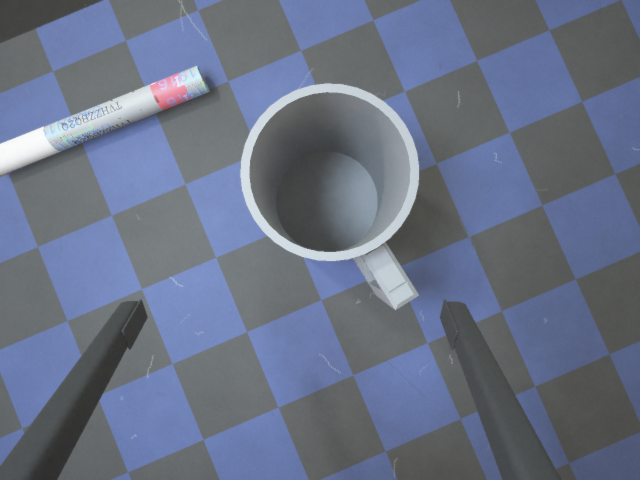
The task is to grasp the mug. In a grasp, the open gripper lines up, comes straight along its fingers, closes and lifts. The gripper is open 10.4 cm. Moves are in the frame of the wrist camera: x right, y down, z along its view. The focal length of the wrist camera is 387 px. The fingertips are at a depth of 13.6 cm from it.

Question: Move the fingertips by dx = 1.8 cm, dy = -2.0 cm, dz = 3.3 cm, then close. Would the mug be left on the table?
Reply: No
